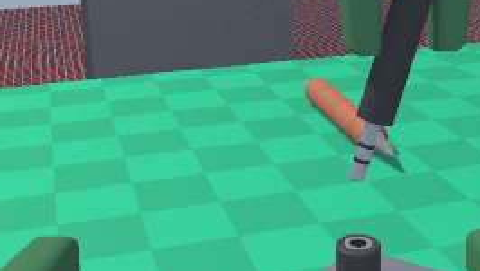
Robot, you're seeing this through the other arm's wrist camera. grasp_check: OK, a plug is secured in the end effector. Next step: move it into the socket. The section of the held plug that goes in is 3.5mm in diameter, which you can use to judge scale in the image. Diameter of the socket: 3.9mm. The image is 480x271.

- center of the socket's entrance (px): (358, 243)
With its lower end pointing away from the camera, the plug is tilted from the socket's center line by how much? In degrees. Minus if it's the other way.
-4
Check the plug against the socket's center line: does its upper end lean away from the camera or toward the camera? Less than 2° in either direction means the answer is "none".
away
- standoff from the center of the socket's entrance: 14 mm
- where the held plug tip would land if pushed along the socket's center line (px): (355, 237)
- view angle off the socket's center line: 63°
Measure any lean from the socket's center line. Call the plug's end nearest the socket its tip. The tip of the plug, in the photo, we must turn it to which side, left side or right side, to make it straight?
right
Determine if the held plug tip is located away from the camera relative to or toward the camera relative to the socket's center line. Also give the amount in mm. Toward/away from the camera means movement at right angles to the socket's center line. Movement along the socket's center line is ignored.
3 mm away
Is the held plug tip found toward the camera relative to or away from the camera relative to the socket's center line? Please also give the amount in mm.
3 mm away
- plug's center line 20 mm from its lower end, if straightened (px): (355, 90)
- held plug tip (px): (355, 179)
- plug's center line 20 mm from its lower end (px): (382, 93)
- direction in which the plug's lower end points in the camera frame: [-0.27, 0.94, 0.20]
